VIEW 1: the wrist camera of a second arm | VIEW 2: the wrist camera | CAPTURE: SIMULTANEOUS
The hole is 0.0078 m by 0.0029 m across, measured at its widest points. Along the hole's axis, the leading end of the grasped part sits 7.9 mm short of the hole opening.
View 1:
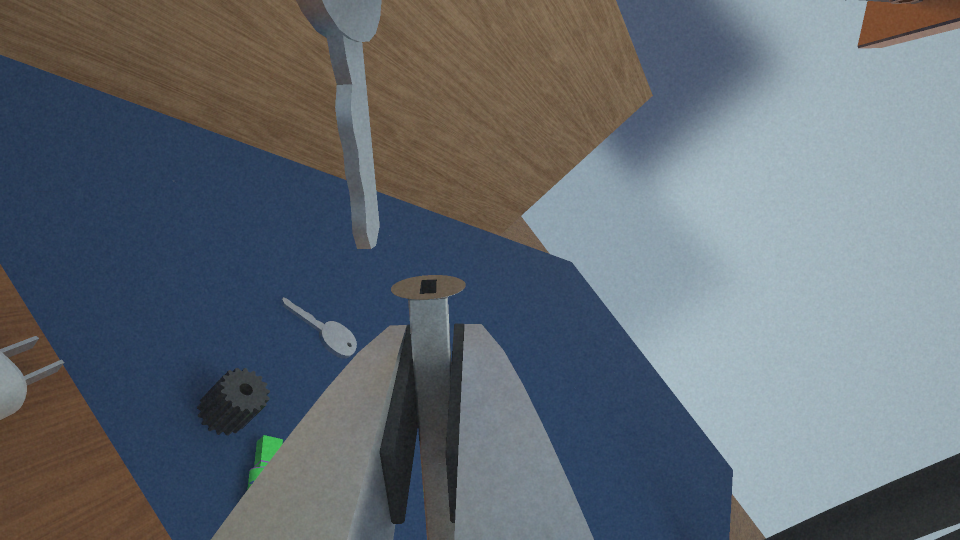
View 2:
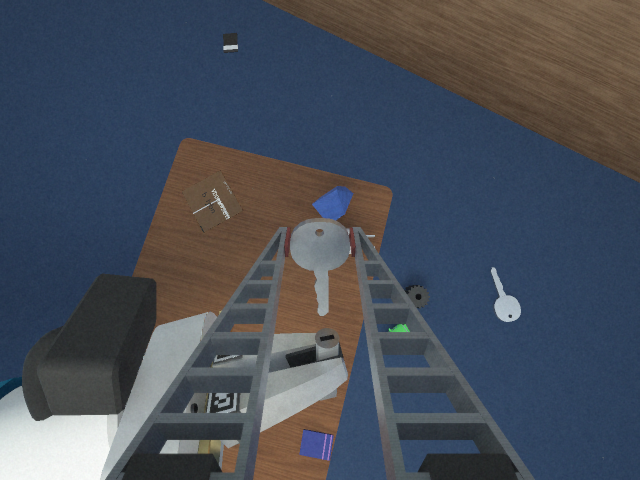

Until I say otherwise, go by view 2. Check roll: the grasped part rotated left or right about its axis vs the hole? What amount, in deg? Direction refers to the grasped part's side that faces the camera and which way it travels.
Left, 13°
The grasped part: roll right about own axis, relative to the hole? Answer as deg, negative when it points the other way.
-13
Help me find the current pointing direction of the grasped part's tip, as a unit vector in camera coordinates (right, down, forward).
[0.02, 0.83, 0.55]
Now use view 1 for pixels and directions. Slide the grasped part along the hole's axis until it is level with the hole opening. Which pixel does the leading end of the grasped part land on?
(371, 290)
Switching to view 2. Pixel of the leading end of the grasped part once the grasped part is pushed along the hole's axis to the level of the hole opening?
(321, 323)
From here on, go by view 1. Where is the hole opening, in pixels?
(428, 286)
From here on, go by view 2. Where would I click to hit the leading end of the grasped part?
(321, 314)
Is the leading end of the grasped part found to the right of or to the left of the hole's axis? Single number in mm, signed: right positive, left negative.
-3
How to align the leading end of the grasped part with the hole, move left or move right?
Right
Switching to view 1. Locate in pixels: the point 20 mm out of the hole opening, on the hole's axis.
(421, 173)
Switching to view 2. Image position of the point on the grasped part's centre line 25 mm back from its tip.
(320, 280)
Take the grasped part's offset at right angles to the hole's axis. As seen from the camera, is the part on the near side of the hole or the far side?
far
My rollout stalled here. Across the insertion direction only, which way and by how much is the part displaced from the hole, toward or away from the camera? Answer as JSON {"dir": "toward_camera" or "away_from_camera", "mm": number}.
{"dir": "away_from_camera", "mm": 10}
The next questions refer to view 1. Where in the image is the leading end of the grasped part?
(366, 247)
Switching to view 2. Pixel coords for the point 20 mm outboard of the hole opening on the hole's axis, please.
(327, 312)
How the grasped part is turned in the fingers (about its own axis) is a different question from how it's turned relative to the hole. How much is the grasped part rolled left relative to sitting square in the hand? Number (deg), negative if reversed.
0
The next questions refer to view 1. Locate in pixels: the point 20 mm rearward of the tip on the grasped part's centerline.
(353, 126)
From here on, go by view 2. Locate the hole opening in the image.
(327, 337)
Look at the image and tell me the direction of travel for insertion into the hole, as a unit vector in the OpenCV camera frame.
[0.01, 0.83, 0.55]
